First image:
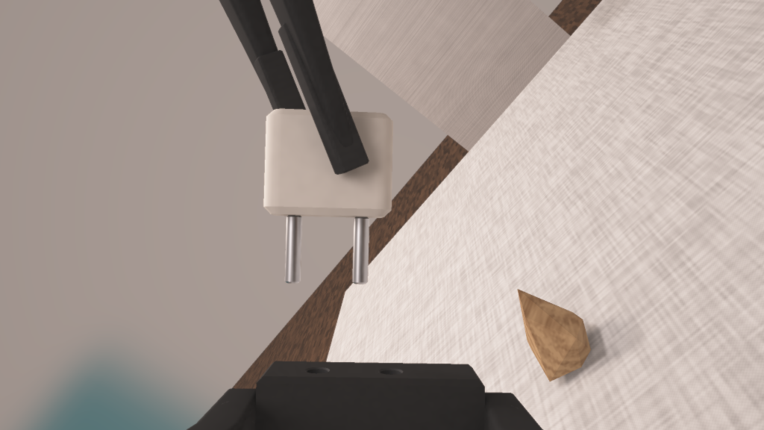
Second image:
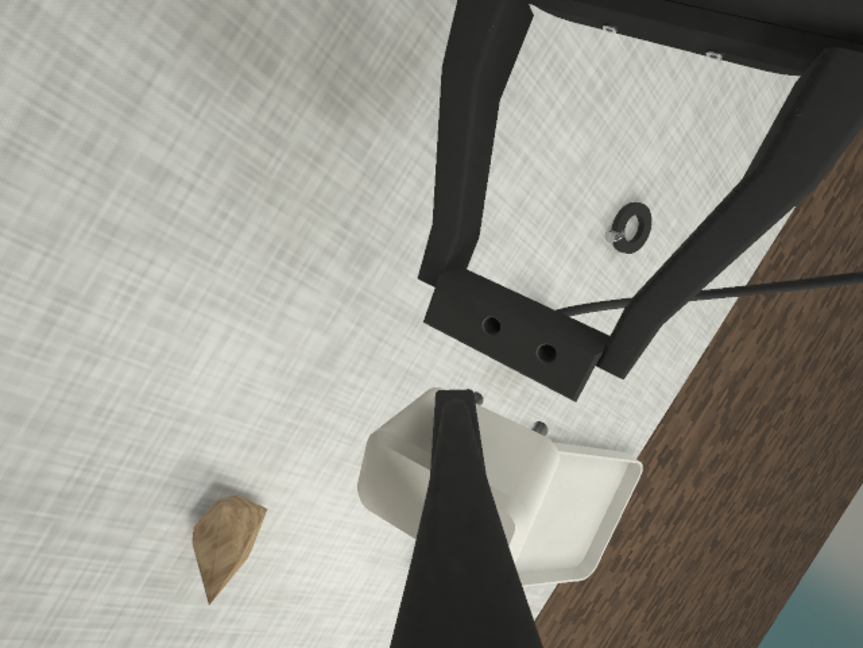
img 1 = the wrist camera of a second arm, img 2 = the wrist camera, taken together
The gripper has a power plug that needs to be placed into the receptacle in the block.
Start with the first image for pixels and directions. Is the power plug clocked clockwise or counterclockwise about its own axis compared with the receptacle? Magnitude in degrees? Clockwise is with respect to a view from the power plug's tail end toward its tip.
5° counterclockwise

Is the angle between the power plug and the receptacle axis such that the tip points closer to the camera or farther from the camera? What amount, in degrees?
1° closer

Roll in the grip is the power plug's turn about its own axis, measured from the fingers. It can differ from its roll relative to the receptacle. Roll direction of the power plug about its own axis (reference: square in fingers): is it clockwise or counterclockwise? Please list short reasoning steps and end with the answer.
Across its tip, its midline runs from (285, 282) to (367, 283)
Square in the fingers, that would run from (286, 283) to (364, 282)
So it's rolled about 19° clockwise
=> clockwise

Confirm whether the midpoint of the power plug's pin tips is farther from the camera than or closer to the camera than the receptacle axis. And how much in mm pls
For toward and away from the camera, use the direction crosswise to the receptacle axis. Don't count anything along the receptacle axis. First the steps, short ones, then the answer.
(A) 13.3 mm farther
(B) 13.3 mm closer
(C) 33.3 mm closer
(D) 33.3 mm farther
The first image: tip at (326, 283), receptacle at (354, 370)
The second image: tip at (507, 412), receptacle at (518, 339)
Let g be the gap along the axis, d the offset away from the first image's camera, and s the offset to the right in the first image
s ≈ -7.8 mm
In the first image it looks 23.8 mm out along the axis: 0.97 g + 0.25 d + 0.01 s = 23.8
In the second image it looks 15.7 mm out along the axis: 0.37 g + 0.83 d + 0.41 s = 15.7
Solving: g = 21.2 mm, d = 13.3 mm
=> A

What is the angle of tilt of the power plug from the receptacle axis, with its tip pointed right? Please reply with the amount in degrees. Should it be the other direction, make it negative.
0

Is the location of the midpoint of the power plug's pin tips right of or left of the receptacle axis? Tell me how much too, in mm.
7.8 mm left

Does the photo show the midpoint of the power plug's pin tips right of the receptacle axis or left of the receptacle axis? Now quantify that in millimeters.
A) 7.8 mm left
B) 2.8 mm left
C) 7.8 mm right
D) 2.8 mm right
A
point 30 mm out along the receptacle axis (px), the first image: (356, 254)
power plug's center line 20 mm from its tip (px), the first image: (328, 212)
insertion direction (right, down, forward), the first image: [-0.02, 1.00, -0.02]
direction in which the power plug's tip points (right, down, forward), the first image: [-0.02, 1.00, -0.03]
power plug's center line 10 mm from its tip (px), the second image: (495, 428)
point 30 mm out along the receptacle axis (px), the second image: (485, 369)
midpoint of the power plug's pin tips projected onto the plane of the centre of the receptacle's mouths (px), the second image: (528, 386)
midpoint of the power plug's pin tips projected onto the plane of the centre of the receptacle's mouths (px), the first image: (325, 358)

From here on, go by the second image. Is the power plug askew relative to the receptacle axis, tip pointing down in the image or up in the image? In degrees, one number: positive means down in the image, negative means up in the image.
-1

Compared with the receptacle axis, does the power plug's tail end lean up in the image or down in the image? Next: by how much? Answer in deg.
1° down
